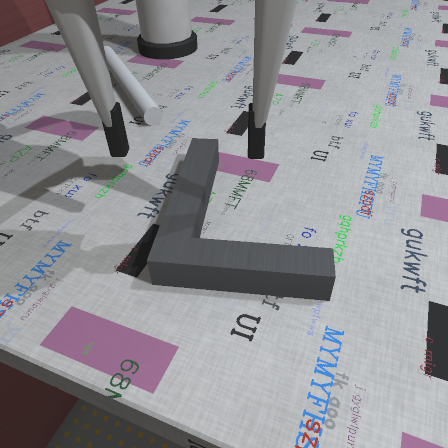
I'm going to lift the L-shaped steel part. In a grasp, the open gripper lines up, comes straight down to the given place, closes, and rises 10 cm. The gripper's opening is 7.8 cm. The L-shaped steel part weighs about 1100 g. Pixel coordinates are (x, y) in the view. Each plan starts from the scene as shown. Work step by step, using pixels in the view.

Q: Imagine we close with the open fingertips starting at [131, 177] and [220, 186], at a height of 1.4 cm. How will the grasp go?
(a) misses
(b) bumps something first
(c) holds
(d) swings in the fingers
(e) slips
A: Way in: clear.
The fingers overlap it by 1.0 cm from their tips.
Width at the pads: 2.6 cm
Once gripped, the pads press on it about 15° from head-on.
Weight: about 1100 g
Center of mass: [213, 224], 5.0 cm horizontally from the middle of where it's gripped
That's more twist than the pads can resist.
Answer: d

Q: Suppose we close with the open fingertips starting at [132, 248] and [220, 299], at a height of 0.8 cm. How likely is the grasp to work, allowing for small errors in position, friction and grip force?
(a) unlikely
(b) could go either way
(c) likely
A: Way in: clear.
The fingers overlap it by 1.6 cm from their tips.
They meet a corner or a slope.
That's too steep for friction to hold.
Answer: a
